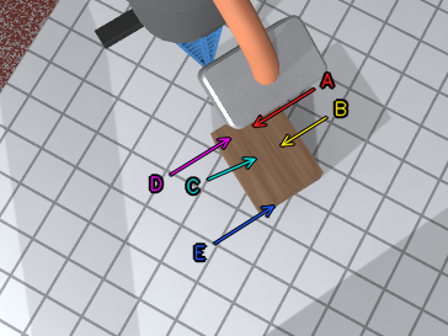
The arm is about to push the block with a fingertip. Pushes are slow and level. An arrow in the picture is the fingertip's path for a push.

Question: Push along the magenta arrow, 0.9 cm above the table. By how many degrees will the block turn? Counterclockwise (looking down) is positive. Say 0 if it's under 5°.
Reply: -17
